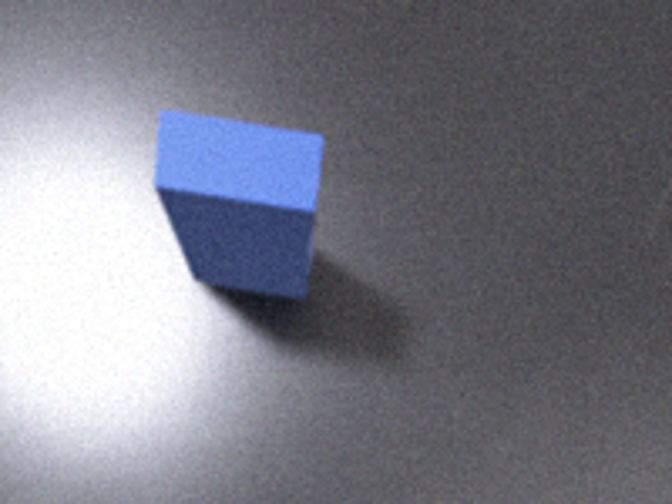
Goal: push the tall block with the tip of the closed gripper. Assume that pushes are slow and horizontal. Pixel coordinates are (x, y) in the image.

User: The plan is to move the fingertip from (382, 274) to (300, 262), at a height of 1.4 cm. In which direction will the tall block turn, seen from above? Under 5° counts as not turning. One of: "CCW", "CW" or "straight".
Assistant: straight
